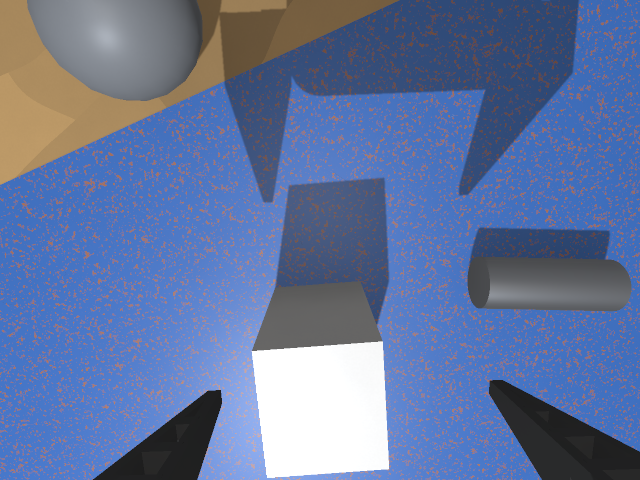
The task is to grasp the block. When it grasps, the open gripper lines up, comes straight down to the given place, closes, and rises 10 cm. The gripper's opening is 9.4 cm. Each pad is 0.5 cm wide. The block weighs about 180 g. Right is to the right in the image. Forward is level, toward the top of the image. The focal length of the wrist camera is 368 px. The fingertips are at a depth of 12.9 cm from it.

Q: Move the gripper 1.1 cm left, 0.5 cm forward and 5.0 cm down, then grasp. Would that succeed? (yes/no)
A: yes
